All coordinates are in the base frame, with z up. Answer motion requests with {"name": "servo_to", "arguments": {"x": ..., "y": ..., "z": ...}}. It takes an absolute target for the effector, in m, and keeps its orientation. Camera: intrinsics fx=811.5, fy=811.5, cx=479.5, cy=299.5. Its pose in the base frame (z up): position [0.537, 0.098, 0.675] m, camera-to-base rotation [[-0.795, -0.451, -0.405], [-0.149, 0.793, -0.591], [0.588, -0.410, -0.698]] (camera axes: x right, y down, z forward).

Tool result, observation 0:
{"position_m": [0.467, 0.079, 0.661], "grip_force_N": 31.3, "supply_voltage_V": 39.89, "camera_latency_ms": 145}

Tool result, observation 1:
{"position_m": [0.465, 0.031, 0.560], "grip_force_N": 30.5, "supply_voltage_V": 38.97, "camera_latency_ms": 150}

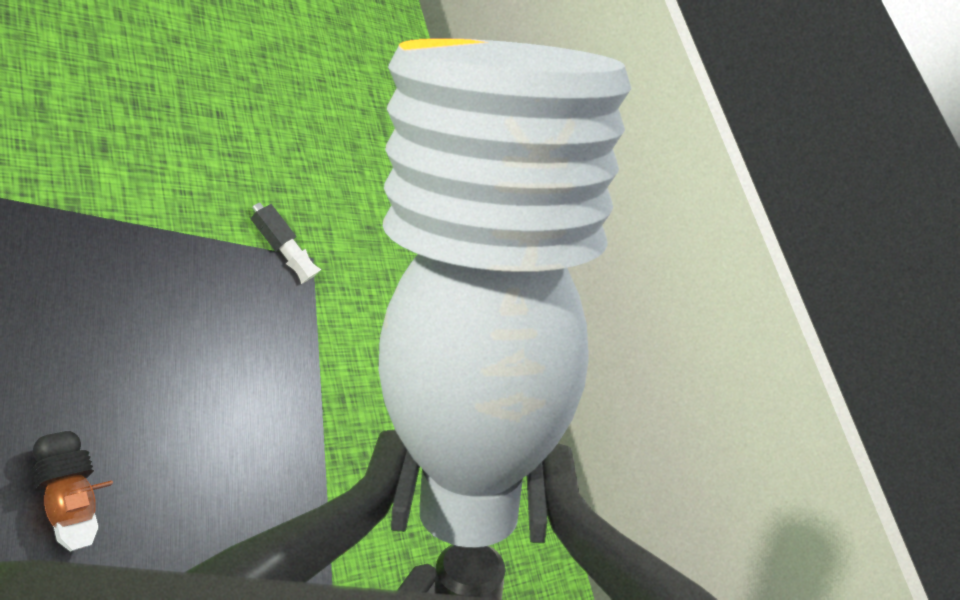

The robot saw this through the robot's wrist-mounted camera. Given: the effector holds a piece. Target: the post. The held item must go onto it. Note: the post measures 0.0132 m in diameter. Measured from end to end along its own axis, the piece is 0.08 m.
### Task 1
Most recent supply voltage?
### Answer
38.97 V

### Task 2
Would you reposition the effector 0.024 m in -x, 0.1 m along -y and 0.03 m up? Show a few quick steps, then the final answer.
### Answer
Now at [0.465, 0.031, 0.560]
Move by [-0.024, -0.100, 0.030]
x: 0.465 - 0.024 = 0.441
y: 0.031 - 0.100 = -0.069
z: 0.560 + 0.030 = 0.590
Answer: {"name": "servo_to", "arguments": {"x": 0.441, "y": -0.069, "z": 0.590}}

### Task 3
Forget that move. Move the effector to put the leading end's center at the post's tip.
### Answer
{"name": "servo_to", "arguments": {"x": 0.457, "y": 0.035, "z": 0.550}}
